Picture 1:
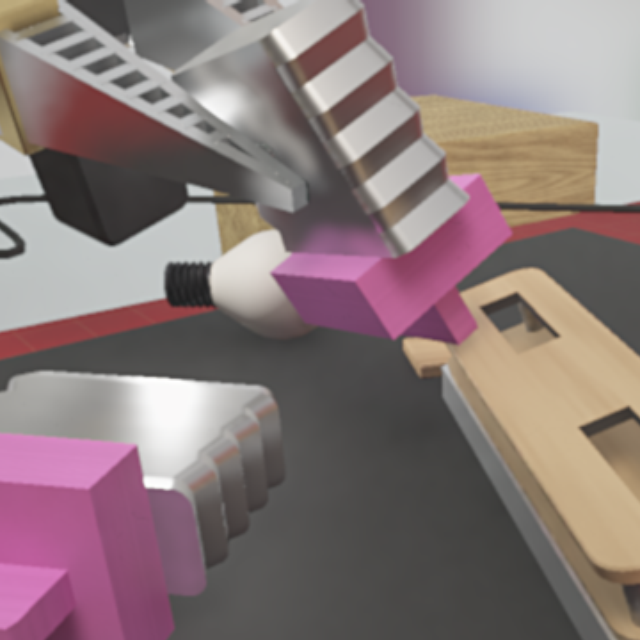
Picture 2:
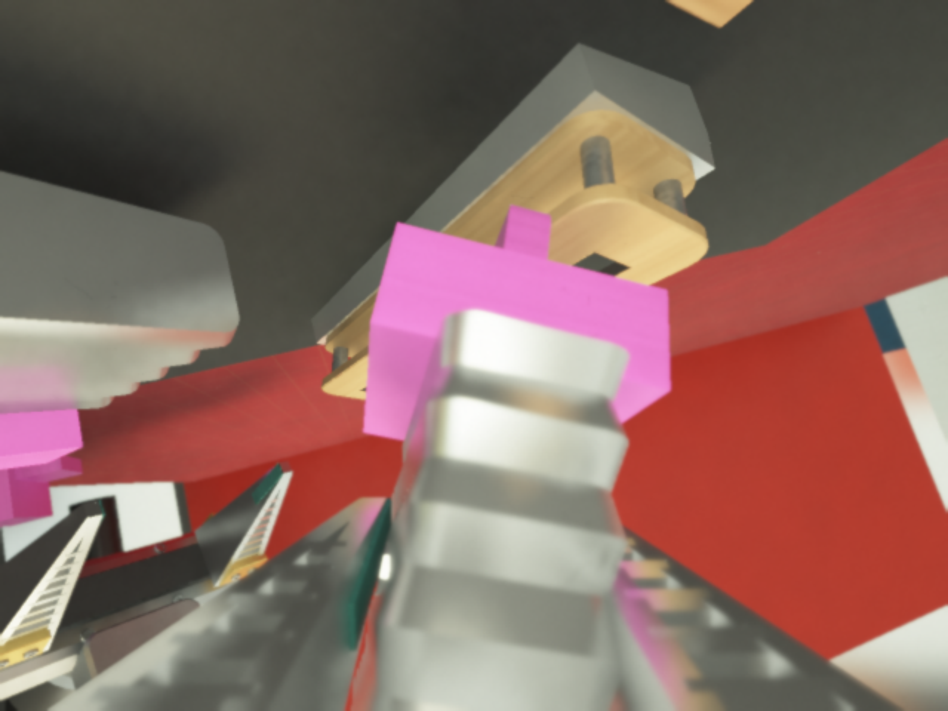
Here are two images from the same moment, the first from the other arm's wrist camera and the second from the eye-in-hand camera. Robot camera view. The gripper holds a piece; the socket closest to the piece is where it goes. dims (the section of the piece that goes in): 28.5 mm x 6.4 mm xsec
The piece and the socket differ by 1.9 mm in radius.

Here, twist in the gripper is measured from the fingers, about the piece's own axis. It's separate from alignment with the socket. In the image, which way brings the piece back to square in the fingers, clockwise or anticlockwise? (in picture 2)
anticlockwise

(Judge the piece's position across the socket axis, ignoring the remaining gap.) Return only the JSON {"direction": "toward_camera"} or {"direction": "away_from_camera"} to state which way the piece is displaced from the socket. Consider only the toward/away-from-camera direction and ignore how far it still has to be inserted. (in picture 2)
{"direction": "toward_camera"}

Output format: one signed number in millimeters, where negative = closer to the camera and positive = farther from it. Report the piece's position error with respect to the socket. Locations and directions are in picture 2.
-17

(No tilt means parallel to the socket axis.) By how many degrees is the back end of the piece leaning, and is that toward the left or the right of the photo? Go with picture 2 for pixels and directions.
8°, toward the left.

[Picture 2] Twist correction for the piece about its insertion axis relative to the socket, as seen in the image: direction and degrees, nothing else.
clockwise 23°

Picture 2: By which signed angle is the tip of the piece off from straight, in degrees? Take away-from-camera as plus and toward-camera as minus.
+8°

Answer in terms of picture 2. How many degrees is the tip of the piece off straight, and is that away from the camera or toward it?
8°, away from the camera

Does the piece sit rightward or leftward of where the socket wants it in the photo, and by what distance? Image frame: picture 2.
Leftward, 8 mm

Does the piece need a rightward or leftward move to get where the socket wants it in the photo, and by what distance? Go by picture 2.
Rightward, 8 mm

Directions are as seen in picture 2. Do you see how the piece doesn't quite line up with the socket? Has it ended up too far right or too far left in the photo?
It's ended up too far left.
